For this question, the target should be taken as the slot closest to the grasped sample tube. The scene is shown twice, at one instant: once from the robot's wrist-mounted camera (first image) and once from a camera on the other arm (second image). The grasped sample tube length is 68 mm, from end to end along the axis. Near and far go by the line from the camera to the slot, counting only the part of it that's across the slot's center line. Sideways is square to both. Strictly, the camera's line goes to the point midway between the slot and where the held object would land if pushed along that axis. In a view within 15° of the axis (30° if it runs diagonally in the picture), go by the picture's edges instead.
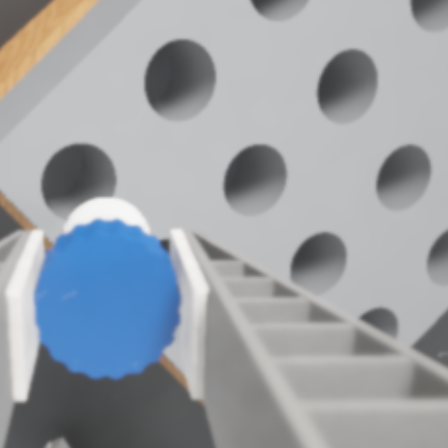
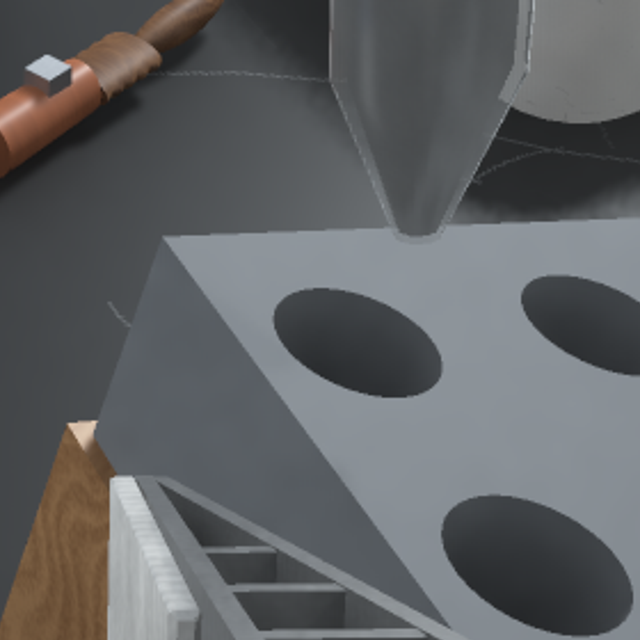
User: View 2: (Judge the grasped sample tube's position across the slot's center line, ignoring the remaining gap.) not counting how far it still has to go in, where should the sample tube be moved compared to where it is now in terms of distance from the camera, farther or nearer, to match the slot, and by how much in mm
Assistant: farther, 7.0 mm

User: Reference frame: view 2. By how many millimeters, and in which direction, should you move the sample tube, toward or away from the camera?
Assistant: 7.0 mm away from the camera

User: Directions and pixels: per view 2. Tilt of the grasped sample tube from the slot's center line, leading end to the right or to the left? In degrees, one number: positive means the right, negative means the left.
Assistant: +21

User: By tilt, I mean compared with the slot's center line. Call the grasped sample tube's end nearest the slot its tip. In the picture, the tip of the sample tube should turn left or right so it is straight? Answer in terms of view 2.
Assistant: left
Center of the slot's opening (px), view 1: [79, 183]
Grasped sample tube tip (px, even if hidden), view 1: [106, 225]
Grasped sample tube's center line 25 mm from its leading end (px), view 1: [106, 248]
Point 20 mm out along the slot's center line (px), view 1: [104, 199]
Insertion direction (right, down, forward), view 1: [-0.34, -0.33, 0.88]
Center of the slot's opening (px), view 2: [357, 341]
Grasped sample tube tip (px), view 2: [417, 235]
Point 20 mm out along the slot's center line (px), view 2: [422, 204]
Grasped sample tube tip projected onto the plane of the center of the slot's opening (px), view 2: [352, 371]
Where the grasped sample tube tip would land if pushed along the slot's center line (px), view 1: [81, 207]

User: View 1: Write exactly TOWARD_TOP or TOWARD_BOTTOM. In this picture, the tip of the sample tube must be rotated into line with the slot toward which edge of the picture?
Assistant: TOWARD_TOP

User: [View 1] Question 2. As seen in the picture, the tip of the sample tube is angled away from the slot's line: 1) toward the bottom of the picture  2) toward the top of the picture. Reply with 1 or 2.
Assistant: 1
